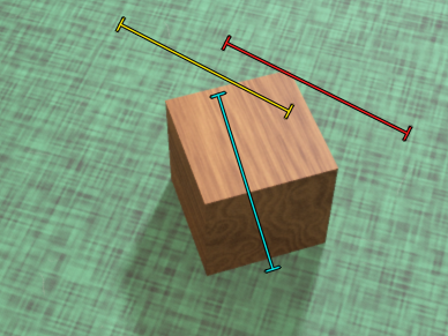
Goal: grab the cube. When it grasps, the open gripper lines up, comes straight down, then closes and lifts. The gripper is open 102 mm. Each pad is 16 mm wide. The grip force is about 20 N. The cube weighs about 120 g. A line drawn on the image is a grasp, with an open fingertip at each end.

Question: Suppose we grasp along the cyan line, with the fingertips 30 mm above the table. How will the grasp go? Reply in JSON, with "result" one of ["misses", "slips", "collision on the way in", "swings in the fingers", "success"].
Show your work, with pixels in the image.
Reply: Open fingertips: (218, 94) and (272, 269)
Way in: clear.
The fingers overlap it by 30 mm from their tips.
Width at the pads: 60 mm
Once gripped, the pads press on it about 5° from head-on.
Weight: about 120 g
Center of mass: (247, 173), 2 mm horizontally from the middle of where it's gripped
The pads can hold that.
Answer: {"result": "success"}
